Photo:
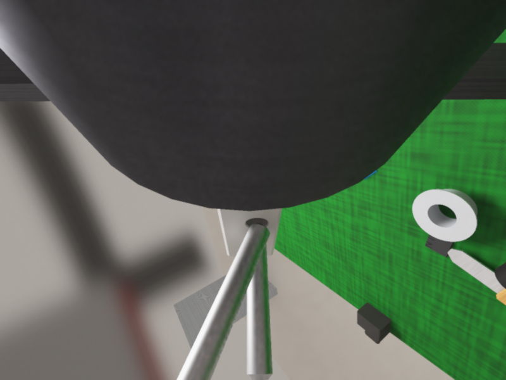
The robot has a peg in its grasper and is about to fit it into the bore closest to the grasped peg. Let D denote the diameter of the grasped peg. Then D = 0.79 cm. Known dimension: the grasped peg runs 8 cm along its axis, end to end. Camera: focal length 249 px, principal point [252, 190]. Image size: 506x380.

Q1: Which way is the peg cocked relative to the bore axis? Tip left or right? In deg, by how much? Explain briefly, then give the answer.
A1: Tip at [261, 227]
30 mm back along its center line: [225, 307]
If it were straight, that would be at [264, 317]
The difference has a component of 38.3 px left
At about 3.3 px/mm, that's 38.3 / 3.3 = 11.6 mm
Its back end leans asin(11.6 / 30) = 23° that way, so its tip points right
Answer: 23 degrees right
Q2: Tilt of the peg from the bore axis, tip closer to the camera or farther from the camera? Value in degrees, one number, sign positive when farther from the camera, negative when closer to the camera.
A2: 6
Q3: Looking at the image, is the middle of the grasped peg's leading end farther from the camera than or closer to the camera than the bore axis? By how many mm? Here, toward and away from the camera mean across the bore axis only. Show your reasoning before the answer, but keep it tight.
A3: Tip at [261, 227], bore at [256, 223]
Gap along the axis ≈ 1.3 mm
Pushed straight in, it lands at [261, 224]
Its miss has a component of 0.9 px farther from the camera
Scale that way ≈ 1.23 px/mm
Offset = 0.9 / 1.23 = 0.7 mm
Answer: 0.7 mm farther
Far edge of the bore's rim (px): [257, 228]
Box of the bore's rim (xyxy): [246, 218, 267, 228]
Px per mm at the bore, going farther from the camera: 1.2
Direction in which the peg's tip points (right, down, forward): [0.38, -0.71, 0.59]
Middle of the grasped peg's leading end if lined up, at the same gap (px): [257, 226]
